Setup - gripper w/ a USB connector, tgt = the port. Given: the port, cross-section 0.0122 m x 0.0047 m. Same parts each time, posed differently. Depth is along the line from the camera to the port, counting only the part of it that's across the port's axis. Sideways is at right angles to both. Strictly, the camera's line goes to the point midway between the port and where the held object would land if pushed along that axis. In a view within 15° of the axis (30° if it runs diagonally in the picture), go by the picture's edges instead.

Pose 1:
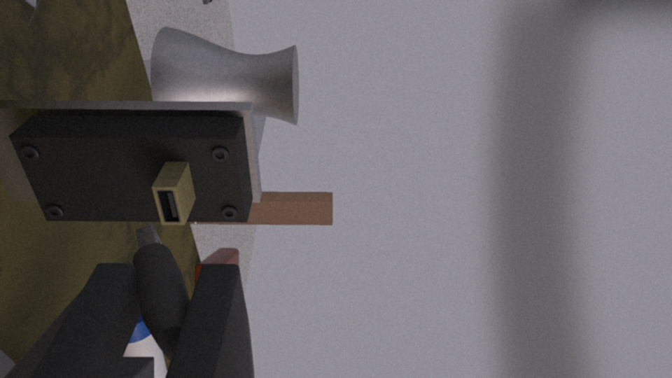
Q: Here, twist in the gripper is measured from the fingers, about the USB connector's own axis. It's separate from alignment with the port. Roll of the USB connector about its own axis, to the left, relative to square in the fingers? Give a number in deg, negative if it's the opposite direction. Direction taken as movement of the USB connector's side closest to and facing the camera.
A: 11.8
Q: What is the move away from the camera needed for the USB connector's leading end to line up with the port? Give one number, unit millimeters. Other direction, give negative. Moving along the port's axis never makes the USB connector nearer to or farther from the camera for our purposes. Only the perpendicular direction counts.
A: 3.3
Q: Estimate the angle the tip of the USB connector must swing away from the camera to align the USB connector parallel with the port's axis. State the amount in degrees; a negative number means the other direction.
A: -18.2
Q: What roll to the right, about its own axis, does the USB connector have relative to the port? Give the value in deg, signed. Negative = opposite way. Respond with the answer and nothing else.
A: -10.5
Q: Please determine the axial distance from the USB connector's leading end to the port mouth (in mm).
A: 19.9 mm

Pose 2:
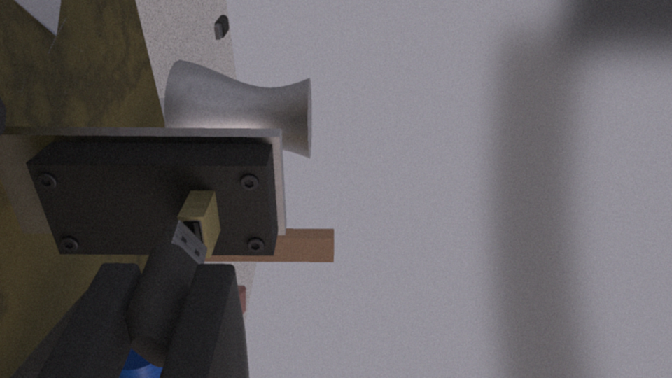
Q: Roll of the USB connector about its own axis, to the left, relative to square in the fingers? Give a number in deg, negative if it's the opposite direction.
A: 31.4
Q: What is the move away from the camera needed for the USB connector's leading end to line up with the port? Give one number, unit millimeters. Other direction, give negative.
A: 3.4
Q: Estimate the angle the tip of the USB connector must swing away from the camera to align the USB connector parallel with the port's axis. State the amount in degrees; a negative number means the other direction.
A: -2.5
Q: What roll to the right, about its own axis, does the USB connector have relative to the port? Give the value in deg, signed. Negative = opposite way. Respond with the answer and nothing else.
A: -31.4
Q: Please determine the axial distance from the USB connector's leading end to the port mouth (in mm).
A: 4.9 mm

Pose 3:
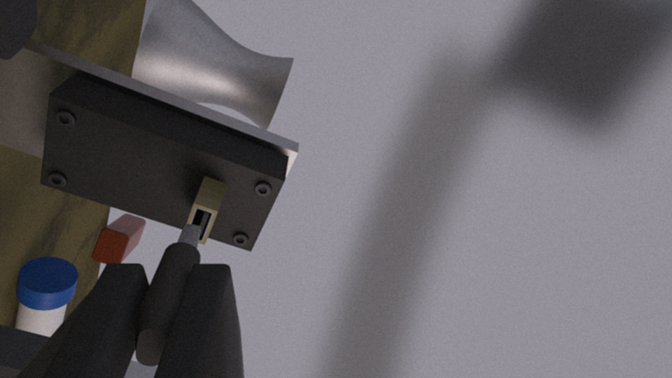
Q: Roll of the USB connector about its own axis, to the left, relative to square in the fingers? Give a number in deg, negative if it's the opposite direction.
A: -16.0
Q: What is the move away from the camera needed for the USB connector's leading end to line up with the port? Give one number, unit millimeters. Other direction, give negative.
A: 4.3
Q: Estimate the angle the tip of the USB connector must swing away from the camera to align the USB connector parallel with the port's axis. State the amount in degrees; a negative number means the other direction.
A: -10.2
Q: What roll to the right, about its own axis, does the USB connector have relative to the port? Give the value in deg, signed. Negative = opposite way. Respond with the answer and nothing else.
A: -7.6
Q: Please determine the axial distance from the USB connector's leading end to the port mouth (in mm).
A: 12.6 mm

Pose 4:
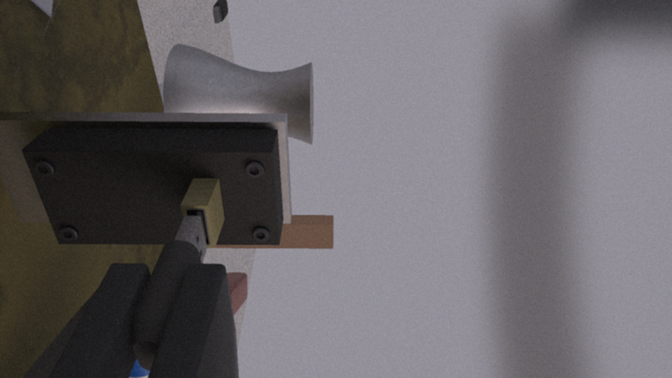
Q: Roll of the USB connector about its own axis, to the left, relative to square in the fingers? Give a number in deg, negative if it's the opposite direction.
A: 0.0
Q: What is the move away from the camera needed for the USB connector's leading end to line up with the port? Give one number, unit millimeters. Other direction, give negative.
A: 0.1
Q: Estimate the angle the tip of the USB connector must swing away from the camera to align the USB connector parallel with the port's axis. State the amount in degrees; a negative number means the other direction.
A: 2.7
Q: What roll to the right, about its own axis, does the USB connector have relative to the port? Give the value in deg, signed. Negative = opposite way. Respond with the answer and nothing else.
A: 0.0
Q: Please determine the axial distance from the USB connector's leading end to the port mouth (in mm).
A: 2.3 mm
